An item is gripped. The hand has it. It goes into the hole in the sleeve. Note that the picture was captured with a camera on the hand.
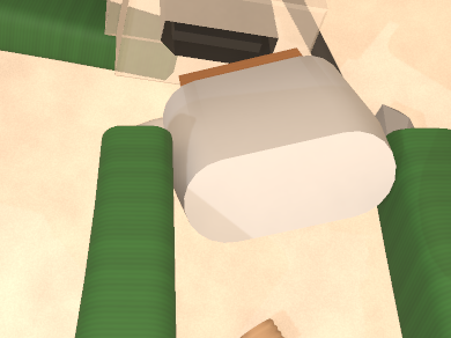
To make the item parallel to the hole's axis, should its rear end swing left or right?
left

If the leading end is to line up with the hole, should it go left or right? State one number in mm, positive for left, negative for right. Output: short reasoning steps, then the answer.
Leading end at (240, 79), hole at (217, 45)
Gap along the axis ≈ 7.1 mm
Pushed straight in, it lands at (235, 43)
Its miss has a component of 18.1 px right
Scale that way ≈ 8.14 px/mm
Offset = 18.1 / 8.14 = 2.2 mm
So: 2.2

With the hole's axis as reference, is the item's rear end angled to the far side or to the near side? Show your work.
Leading end at (240, 79)
20 mm back along its center line: (269, 144)
If it were straight, that would be at (255, 202)
The difference has a component of 46.9 px to the near side
At about 7.21 px/mm, that's 46.9 / 7.21 = 6.5 mm
Its rear end leans asin(6.5 / 20) = 19° that way, so its leading end points to the far side
So: near side

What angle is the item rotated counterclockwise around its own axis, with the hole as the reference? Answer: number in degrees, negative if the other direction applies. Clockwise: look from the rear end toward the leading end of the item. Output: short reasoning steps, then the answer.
Across its leading end, its midline runs from (182, 92) to (298, 65)
Matched to the hole, that would run from (182, 69) to (297, 88)
So it's rolled about 23° counterclockwise
So: 23
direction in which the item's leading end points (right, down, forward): [-0.02, -0.48, 0.88]
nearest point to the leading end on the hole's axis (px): (221, 81)
